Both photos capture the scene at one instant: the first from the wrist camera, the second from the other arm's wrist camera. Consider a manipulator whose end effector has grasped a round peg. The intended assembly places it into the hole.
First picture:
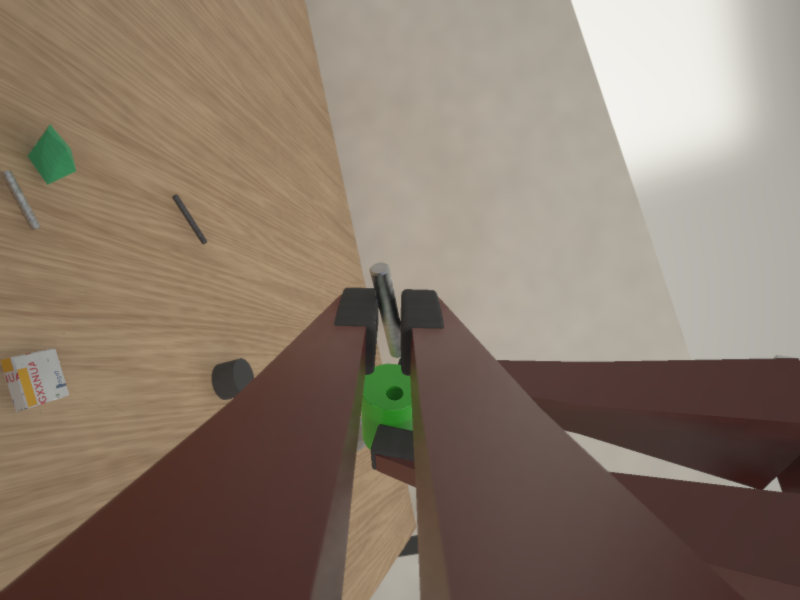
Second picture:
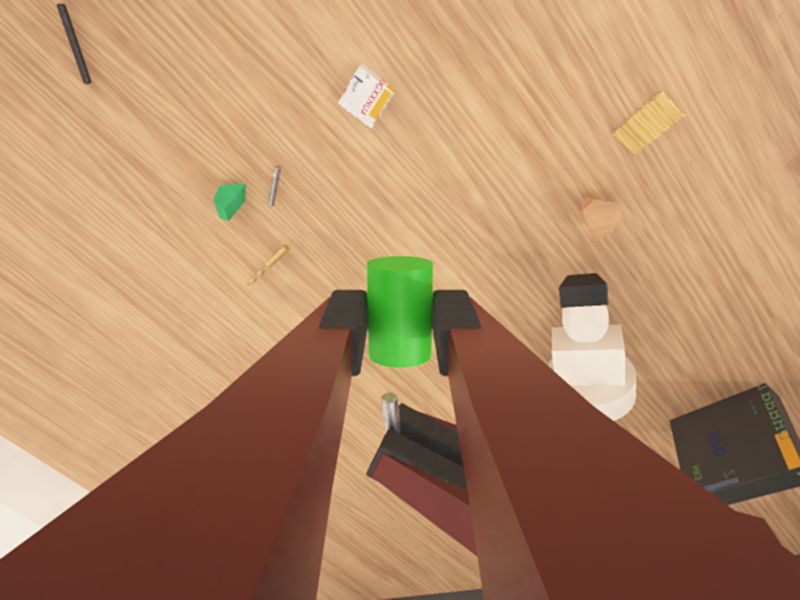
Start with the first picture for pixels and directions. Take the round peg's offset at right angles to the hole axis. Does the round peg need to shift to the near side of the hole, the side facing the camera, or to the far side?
near

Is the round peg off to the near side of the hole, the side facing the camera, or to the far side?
far

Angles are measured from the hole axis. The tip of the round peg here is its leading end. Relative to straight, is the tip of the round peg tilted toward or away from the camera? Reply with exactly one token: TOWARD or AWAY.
AWAY

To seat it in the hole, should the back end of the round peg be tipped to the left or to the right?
right

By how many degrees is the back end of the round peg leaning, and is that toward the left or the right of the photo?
10.0°, toward the left.
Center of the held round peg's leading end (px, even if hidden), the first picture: (398, 352)
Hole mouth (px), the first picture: (394, 393)
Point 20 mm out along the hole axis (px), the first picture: (396, 346)
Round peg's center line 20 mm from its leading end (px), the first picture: (386, 302)
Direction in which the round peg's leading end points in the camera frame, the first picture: [0.14, 0.70, 0.70]
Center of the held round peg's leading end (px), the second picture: (389, 396)
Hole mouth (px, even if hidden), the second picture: (408, 357)
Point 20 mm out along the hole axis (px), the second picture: (407, 423)
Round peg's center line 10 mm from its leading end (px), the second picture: (391, 425)
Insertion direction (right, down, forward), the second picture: [0.00, -0.96, -0.29]
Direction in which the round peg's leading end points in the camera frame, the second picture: [-0.07, -0.89, -0.44]
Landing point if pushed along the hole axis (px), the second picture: (388, 356)
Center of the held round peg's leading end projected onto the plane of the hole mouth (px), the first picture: (396, 378)
